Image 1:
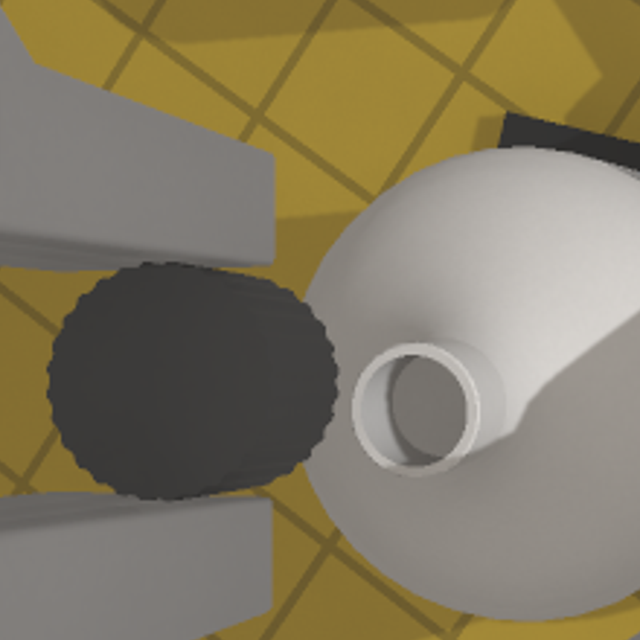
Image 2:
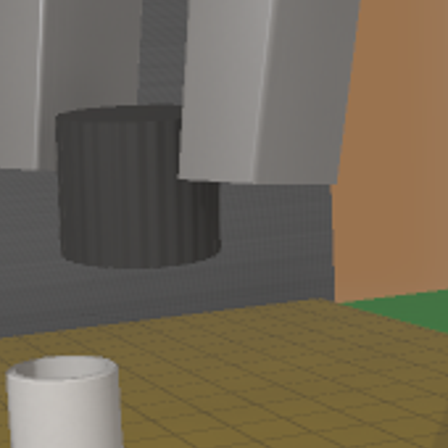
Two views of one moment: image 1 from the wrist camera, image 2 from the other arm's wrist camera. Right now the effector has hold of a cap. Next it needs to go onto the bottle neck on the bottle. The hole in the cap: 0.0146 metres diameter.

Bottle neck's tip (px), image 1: [413, 411]
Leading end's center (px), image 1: [236, 381]
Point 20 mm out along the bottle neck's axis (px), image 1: [336, 430]
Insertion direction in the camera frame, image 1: [0.23, -0.03, 0.97]
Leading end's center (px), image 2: [140, 250]
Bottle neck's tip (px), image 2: [61, 367]
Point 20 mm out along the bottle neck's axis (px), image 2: [50, 195]
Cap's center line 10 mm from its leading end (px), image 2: [137, 168]
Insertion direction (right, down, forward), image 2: [0.07, 0.99, 0.13]
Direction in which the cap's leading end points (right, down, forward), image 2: [0.05, 0.98, 0.21]
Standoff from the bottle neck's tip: 11.9 mm
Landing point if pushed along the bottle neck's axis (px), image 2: [145, 347]
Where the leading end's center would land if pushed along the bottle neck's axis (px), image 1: [288, 373]

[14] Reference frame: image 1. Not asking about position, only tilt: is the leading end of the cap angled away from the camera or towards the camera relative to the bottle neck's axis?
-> Away

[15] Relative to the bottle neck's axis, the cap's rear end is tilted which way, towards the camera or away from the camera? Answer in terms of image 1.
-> Towards

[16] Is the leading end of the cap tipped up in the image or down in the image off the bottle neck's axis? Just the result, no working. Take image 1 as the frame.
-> Down

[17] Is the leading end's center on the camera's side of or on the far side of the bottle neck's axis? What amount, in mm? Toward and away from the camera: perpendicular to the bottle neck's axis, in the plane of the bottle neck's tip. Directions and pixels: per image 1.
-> 11.7 mm to the far side

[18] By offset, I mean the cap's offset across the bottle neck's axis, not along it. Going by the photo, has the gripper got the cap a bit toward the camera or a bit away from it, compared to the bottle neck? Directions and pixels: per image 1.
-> A bit away from the camera, 11.7 mm.

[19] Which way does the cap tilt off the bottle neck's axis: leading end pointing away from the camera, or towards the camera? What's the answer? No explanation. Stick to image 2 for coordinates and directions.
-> Away

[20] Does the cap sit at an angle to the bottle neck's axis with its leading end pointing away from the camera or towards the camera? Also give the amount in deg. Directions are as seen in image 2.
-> 5° away

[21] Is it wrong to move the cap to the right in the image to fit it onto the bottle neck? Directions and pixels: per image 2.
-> Yes
